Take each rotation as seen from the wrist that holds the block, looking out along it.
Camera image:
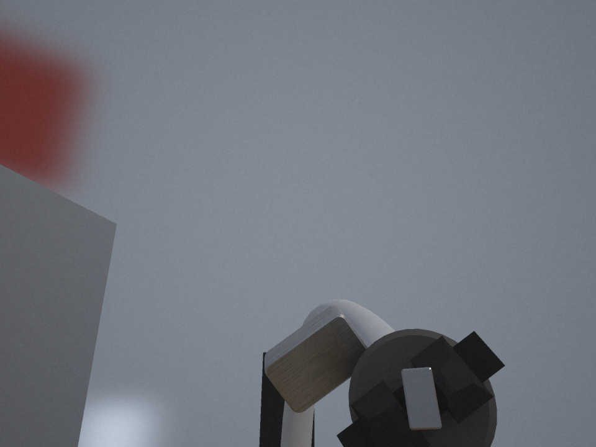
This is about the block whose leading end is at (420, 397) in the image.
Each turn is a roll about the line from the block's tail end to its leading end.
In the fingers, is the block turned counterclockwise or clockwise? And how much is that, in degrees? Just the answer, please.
Counterclockwise, 31°
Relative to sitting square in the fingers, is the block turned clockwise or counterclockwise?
Counterclockwise
